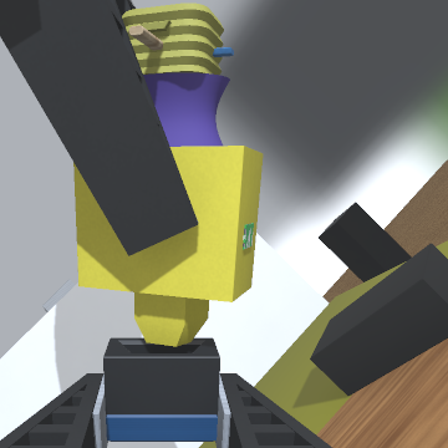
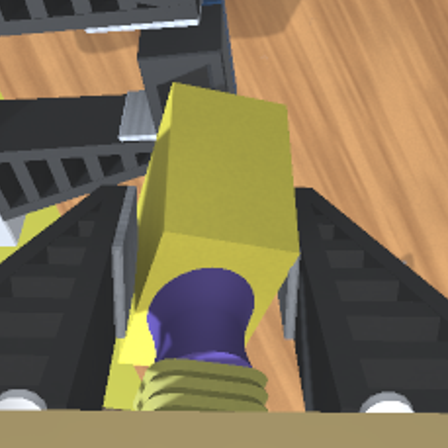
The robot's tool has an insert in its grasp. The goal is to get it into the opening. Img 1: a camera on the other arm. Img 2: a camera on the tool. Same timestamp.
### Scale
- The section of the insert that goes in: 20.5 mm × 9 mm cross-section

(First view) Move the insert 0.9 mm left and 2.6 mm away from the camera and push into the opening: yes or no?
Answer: No. That move goes the wrong way. Twist the insert 22 deg counterclockwise, as seen from its back end. Shift the insert 0.9 mm left and 2.6 mm towards the camera. Then push it straight in.
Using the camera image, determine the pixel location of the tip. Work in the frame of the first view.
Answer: [165, 341]
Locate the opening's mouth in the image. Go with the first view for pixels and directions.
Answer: [161, 346]
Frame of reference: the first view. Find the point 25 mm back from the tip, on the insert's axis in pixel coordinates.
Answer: [167, 244]
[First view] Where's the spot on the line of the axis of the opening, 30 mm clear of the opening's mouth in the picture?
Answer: [161, 226]
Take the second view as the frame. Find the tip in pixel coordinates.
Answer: [203, 115]
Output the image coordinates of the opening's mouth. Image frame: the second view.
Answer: [190, 111]
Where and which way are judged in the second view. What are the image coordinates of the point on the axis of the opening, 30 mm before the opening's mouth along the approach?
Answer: [185, 227]
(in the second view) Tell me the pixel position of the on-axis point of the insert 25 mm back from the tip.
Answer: [201, 211]
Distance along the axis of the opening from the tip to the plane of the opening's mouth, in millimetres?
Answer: 0.5 mm
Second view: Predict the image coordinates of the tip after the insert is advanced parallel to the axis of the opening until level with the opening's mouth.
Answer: [203, 114]
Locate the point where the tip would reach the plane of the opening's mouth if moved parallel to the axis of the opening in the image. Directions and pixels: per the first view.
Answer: [165, 343]
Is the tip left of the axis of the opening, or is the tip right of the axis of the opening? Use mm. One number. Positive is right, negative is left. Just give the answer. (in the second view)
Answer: 2.7
